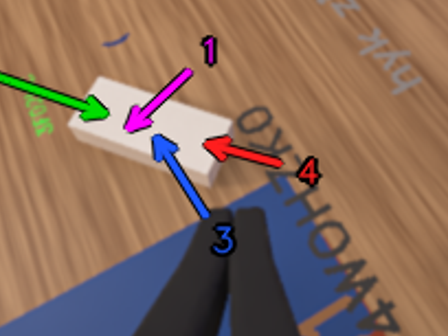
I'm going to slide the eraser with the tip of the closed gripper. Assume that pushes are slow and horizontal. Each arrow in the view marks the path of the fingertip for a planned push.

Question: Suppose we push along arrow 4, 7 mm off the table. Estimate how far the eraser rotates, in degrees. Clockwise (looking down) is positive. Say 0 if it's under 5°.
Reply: 0
